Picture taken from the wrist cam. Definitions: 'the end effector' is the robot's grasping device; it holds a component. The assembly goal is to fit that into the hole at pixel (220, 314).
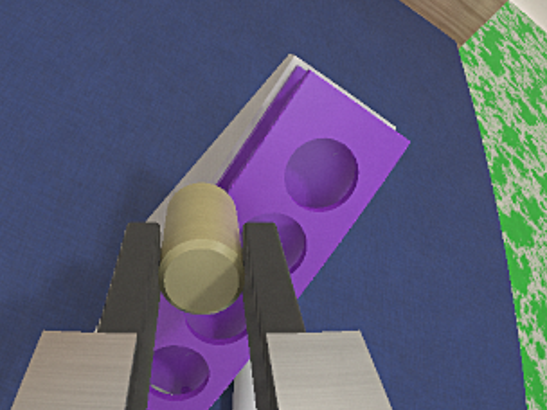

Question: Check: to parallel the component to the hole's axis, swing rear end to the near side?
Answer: yes

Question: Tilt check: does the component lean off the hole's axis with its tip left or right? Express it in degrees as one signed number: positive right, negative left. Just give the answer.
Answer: 2

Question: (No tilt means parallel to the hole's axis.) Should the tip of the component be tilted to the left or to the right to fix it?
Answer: The tip should be tilted to the left.

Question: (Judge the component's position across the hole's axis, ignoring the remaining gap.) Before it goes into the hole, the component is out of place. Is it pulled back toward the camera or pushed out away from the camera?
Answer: Pulled back

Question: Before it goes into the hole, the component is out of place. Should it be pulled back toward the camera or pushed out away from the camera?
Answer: Pushed out

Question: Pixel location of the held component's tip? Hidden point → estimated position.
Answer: (201, 213)

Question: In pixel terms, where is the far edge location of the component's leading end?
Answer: (204, 239)

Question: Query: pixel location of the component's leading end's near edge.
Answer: (197, 186)

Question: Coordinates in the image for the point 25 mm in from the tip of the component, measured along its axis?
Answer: (201, 243)

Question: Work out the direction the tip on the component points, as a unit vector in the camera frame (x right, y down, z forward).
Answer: [0.00, -0.28, 0.96]

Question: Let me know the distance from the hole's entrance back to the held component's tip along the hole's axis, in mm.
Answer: 3

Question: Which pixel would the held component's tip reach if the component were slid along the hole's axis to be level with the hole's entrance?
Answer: (201, 211)

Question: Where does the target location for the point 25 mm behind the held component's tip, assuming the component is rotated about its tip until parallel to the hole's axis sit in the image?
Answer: (204, 237)
